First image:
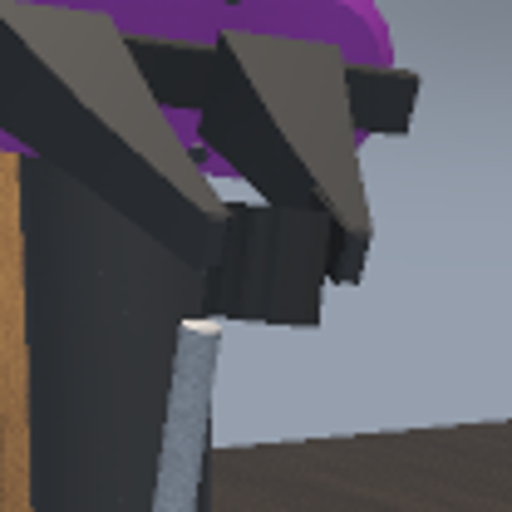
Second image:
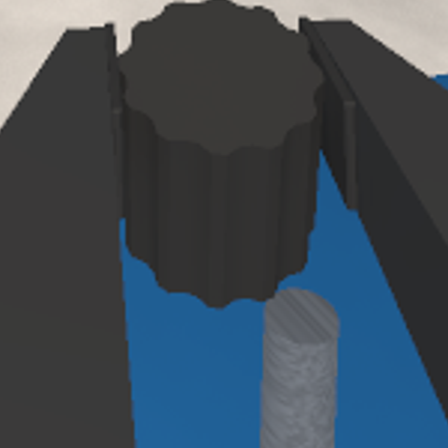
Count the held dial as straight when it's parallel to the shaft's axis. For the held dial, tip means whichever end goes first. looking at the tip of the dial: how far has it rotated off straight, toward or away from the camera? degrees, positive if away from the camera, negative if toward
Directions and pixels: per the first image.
-14°
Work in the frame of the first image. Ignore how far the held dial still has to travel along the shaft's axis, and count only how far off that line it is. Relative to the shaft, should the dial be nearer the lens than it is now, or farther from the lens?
Farther
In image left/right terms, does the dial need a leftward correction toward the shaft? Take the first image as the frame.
Yes
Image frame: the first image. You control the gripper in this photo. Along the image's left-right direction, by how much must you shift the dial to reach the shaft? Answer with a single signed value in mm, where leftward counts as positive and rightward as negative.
+12.0 mm
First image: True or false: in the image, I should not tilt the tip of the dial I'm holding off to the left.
False
